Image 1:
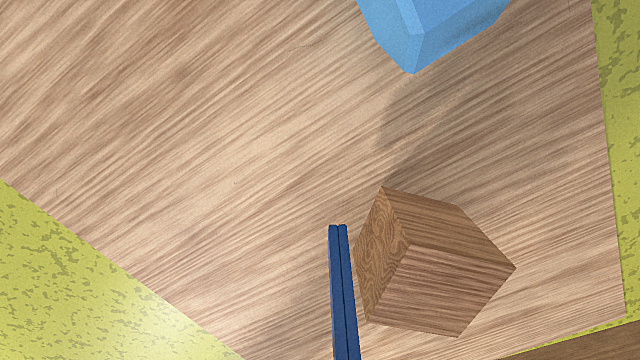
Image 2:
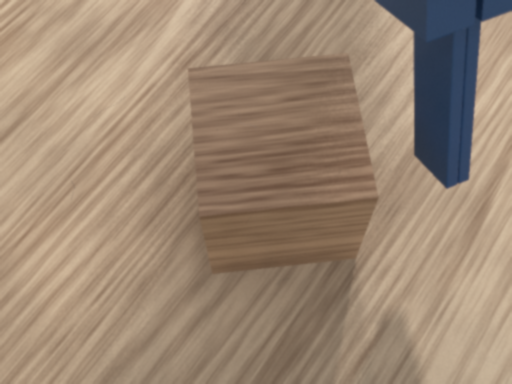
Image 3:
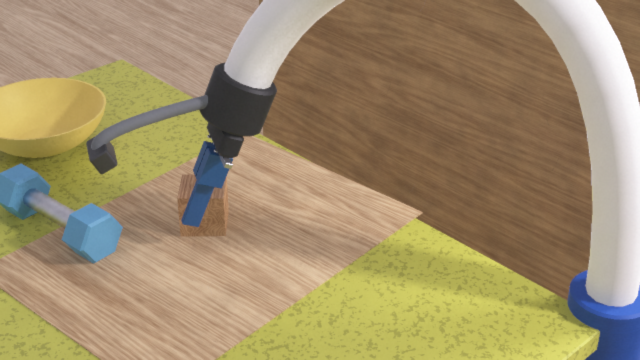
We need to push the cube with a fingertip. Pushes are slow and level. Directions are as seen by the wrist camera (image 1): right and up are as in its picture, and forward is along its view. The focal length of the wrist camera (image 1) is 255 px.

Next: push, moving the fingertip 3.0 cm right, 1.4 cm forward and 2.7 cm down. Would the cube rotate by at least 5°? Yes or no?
Yes

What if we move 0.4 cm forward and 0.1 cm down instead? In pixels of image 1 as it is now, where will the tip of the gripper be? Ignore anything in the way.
(336, 232)

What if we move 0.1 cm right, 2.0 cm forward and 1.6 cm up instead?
(336, 200)

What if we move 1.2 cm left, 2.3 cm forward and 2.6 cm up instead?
(314, 182)

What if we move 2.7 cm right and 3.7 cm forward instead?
(374, 221)
